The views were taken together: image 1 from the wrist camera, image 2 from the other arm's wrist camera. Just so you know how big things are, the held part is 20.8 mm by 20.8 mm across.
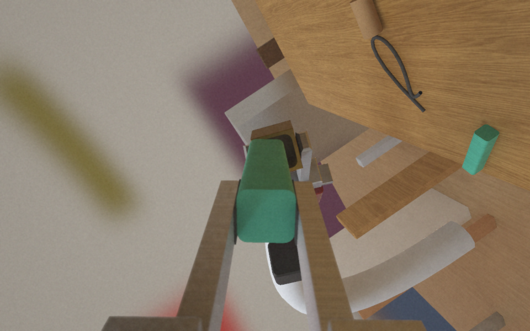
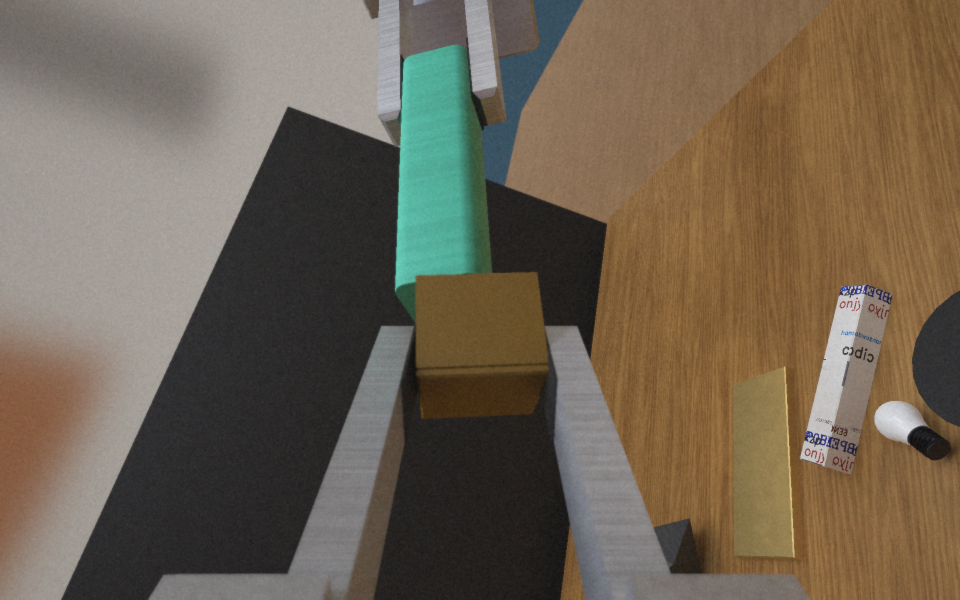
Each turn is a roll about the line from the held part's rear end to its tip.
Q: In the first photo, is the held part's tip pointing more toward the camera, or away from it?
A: away
